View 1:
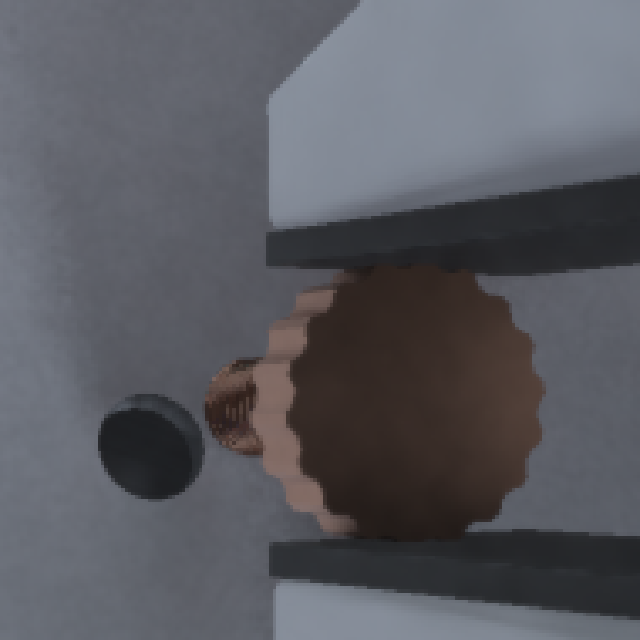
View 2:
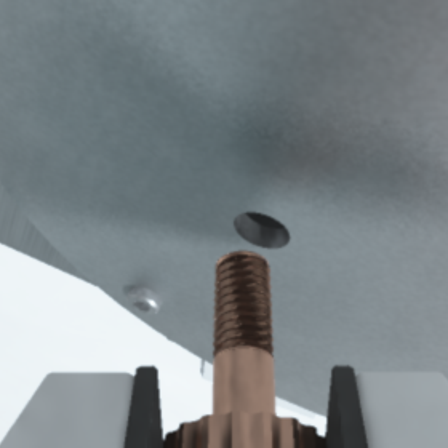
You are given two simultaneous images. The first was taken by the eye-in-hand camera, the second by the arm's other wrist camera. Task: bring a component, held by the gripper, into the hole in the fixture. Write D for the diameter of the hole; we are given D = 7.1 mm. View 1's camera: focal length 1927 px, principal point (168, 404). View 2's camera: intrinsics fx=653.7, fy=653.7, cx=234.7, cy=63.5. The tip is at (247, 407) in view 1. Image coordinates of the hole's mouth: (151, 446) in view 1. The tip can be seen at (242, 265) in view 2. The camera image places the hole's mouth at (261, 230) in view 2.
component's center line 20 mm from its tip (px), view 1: (394, 403)
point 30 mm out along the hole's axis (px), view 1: (308, 270)
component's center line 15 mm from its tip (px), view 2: (243, 410)
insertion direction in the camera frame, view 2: [0.30, -0.64, 0.71]
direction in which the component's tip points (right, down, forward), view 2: [0.00, -0.63, 0.78]
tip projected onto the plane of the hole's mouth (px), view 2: (261, 210)
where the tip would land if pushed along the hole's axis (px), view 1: (212, 442)
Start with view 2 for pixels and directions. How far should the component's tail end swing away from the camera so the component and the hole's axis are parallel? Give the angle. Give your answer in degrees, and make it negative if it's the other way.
6.1
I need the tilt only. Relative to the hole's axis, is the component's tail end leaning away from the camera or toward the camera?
toward
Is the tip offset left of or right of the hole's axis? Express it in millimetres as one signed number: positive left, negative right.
1
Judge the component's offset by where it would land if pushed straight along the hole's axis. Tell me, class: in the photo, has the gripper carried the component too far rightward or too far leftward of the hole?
It has carried it too far leftward.
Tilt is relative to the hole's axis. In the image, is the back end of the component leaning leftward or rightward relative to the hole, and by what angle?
Rightward, 16.7°
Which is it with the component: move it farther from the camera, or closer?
Move it farther from the camera, 4 mm.
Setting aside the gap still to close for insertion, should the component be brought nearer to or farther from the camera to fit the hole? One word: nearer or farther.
farther
